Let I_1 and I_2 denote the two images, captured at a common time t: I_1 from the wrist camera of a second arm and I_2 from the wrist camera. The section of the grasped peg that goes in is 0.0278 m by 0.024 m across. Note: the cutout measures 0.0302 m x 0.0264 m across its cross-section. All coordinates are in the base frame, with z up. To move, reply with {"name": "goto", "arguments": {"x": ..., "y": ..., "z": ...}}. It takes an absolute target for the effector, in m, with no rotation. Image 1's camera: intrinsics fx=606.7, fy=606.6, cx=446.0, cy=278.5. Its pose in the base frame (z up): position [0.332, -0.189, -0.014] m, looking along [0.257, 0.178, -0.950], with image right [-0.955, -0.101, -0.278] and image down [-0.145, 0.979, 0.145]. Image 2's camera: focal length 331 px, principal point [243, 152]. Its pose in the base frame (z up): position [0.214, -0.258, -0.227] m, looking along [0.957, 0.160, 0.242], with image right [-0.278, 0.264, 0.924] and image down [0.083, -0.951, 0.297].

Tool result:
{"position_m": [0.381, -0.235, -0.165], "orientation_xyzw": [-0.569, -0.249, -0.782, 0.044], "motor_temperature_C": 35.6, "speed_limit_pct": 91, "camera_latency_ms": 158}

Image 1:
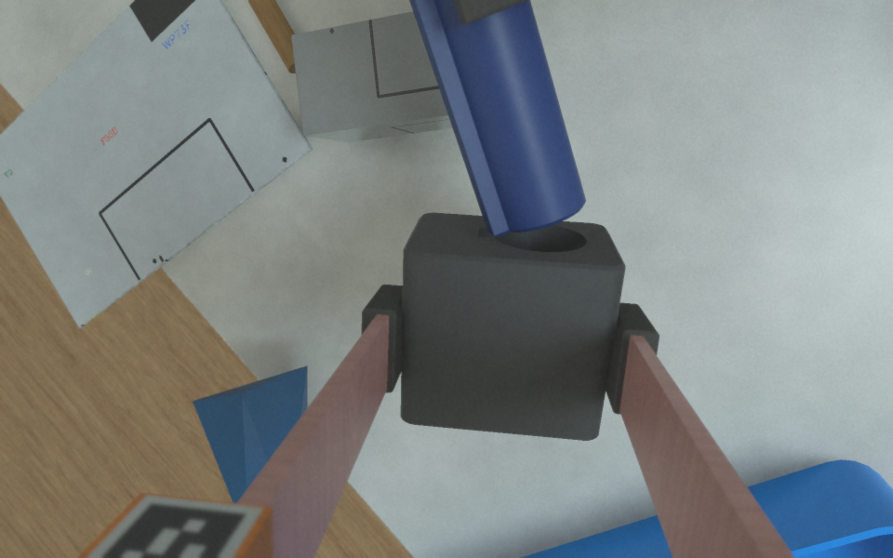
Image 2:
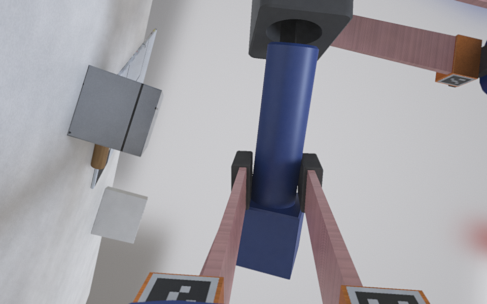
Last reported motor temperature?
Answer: 35.6 C
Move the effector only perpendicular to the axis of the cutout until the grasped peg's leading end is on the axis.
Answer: {"name": "goto", "arguments": {"x": 0.382, "y": -0.235, "z": -0.165}}
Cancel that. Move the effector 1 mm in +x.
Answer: {"name": "goto", "arguments": {"x": 0.382, "y": -0.235, "z": -0.165}}
